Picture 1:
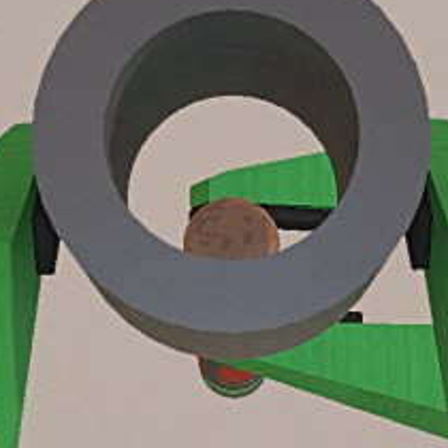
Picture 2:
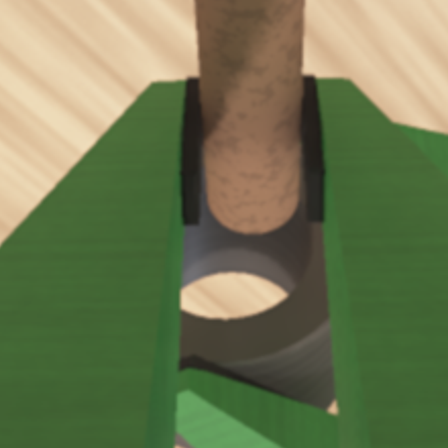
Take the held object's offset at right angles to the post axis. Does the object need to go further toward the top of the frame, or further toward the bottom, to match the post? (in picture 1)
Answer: Further toward the bottom
